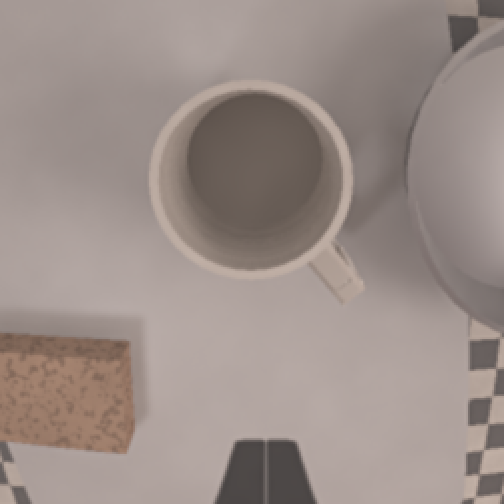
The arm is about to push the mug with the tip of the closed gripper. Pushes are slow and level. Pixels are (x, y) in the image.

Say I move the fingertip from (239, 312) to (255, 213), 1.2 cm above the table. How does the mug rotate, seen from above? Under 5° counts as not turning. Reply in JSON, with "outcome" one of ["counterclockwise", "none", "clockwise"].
{"outcome": "none"}

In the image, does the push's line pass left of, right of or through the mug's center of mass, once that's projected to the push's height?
Through it

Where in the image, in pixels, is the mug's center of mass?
(262, 177)

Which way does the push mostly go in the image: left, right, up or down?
up
